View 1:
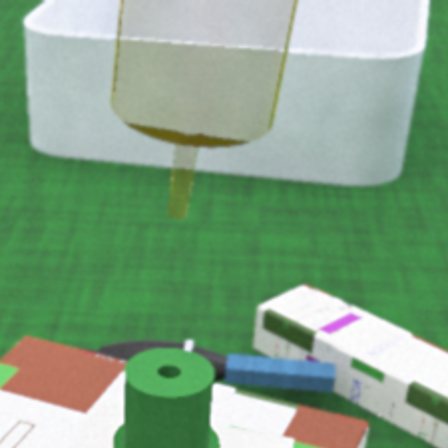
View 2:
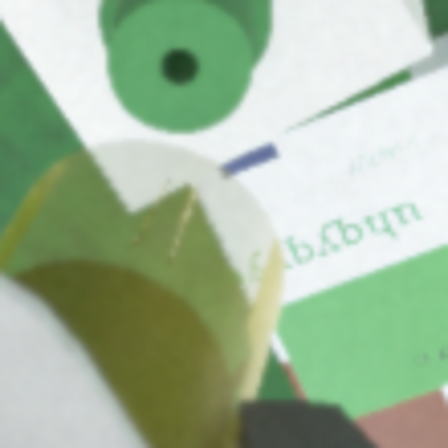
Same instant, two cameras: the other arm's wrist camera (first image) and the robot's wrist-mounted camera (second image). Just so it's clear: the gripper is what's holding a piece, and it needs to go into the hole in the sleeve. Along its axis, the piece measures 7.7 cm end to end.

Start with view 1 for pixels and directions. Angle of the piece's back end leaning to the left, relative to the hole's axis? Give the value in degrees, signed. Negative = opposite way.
-5
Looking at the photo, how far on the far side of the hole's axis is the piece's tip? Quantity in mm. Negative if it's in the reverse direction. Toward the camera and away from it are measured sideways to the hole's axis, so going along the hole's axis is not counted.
+2
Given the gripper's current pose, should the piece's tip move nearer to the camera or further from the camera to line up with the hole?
Nearer
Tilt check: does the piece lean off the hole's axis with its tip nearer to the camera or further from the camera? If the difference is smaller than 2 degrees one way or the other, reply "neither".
Further
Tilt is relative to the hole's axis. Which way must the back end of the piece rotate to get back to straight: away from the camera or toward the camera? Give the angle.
Away from the camera, 6°
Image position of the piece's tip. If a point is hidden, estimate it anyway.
(176, 214)
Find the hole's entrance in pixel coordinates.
(169, 371)
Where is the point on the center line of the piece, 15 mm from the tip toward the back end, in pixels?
(190, 120)
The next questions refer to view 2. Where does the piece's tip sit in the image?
(181, 187)
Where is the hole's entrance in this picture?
(179, 66)
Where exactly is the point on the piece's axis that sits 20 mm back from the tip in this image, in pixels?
(138, 284)
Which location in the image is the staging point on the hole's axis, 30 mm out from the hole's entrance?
(165, 185)
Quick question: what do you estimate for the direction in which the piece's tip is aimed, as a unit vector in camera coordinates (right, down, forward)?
[0.29, -0.37, 0.88]
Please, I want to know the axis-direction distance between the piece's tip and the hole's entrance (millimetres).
27
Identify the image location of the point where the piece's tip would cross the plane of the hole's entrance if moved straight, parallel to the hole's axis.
(192, 80)
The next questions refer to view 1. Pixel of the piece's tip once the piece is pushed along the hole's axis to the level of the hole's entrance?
(170, 365)
